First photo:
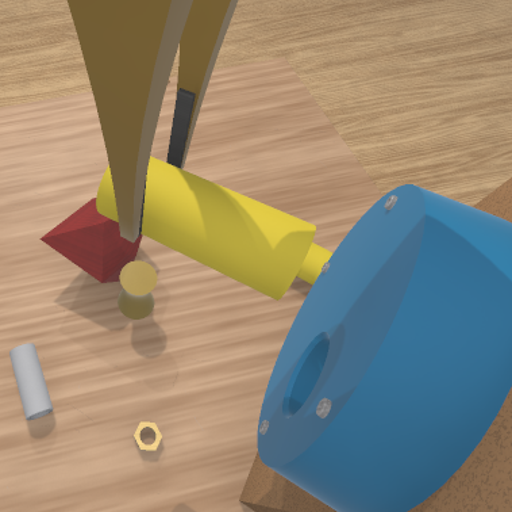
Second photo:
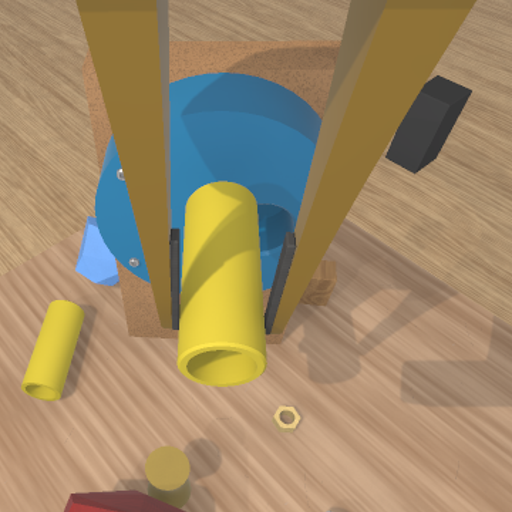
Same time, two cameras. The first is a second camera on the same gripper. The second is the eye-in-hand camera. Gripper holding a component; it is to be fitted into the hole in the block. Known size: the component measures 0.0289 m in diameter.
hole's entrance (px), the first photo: (304, 373)
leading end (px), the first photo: (295, 263)
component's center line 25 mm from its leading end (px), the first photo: (226, 231)
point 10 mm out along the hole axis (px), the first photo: (278, 359)
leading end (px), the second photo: (220, 210)
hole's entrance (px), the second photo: (260, 231)
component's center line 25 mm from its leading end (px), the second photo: (221, 256)
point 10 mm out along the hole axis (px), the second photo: (260, 246)
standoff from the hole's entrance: 22.9 mm
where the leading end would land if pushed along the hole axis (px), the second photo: (222, 173)
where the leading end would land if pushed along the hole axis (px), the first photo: (364, 295)
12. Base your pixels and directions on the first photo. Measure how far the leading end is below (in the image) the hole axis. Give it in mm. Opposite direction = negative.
-33.8
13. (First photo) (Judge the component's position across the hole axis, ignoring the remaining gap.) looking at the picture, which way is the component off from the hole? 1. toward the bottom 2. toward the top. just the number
2
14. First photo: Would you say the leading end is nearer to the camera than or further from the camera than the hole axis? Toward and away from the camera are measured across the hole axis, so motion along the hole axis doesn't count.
nearer
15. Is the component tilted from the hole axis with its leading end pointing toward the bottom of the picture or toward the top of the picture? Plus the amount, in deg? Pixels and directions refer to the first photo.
1° up
